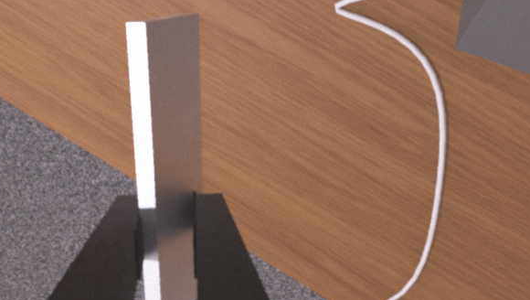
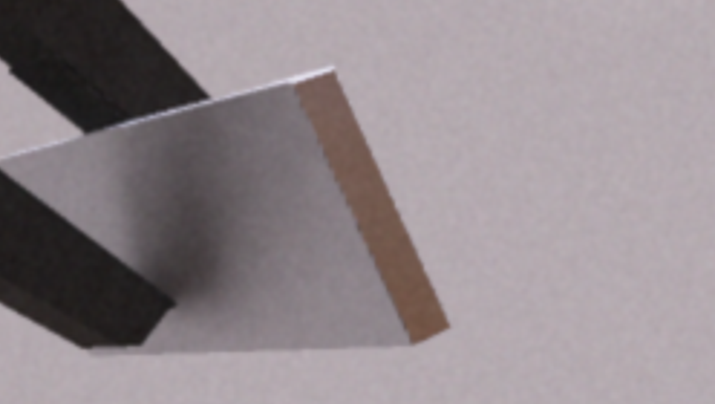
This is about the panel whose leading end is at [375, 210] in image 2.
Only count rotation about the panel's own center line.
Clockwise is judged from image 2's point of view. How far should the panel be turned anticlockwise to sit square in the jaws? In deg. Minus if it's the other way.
27.3
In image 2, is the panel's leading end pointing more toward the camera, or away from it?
toward
